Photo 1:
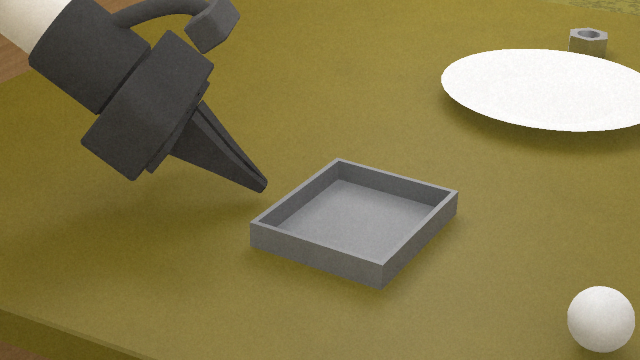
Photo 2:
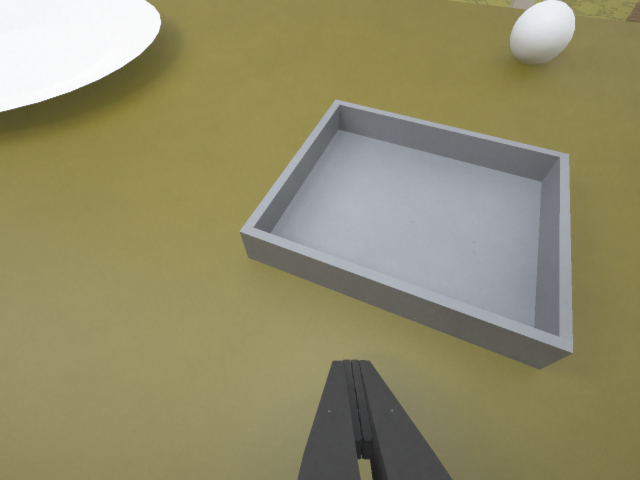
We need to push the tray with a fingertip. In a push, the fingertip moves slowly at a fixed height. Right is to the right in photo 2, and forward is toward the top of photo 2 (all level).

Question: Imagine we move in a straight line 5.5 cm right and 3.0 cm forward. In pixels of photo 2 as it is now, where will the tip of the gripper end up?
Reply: [488, 285]

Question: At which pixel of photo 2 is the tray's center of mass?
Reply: [412, 209]

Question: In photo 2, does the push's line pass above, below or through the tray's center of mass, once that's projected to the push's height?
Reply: Below it

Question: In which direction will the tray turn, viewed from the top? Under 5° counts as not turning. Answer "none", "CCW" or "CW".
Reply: CCW
